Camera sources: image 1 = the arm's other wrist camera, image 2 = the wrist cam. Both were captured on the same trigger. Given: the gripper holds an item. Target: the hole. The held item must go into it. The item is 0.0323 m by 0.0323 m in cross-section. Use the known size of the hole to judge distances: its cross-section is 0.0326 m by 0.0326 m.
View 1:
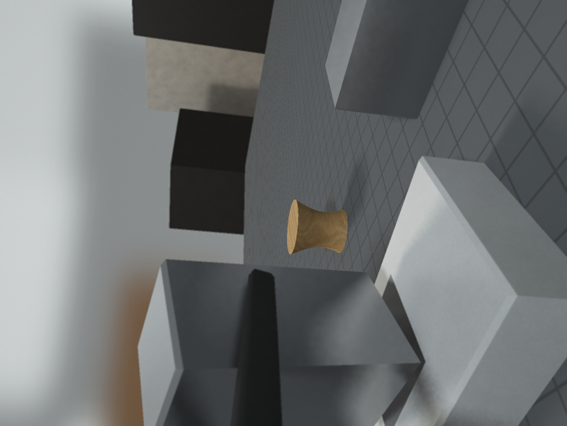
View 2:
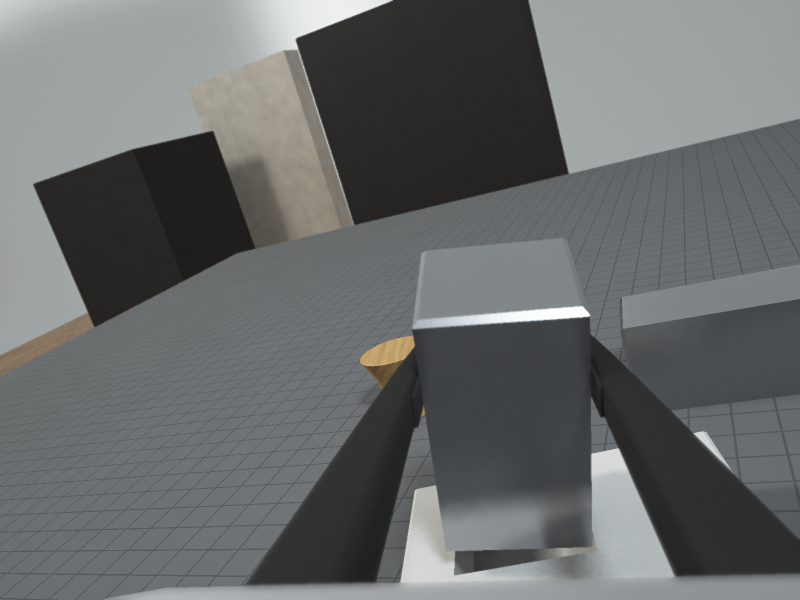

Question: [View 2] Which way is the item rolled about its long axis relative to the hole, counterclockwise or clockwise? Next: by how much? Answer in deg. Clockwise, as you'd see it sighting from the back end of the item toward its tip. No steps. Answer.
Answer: clockwise, 1°
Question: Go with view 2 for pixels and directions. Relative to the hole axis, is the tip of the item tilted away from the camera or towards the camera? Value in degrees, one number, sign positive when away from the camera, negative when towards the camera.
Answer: 14
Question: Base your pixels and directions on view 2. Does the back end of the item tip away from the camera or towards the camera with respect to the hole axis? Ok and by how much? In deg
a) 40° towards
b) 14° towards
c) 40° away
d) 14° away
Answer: b
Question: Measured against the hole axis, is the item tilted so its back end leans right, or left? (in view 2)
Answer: right
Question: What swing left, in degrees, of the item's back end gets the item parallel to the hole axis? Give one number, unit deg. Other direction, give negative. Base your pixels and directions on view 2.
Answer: 8
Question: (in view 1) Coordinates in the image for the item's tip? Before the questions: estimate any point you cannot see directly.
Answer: [369, 352]
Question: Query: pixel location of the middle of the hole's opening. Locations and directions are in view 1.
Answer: [389, 353]
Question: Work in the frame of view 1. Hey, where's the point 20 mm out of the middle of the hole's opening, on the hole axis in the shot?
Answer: [322, 350]
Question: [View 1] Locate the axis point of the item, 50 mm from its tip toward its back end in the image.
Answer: [202, 354]
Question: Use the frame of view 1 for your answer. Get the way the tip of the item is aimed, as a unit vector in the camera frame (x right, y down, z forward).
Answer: [0.90, 0.11, 0.42]
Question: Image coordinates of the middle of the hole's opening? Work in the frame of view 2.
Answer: [519, 520]
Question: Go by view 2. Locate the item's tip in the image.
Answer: [514, 499]
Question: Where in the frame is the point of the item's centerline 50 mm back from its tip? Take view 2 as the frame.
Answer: [499, 326]
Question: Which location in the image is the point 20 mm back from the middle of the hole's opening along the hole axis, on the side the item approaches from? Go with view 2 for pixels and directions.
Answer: [499, 449]
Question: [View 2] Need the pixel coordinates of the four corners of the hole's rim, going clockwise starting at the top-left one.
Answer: [457, 495], [577, 472], [597, 550], [453, 575]
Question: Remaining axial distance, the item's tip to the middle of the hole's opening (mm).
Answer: 5.9 mm
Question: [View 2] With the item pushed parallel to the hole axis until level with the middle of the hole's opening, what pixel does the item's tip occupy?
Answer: [519, 520]
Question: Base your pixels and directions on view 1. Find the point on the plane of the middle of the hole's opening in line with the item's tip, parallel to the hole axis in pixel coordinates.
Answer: [389, 353]
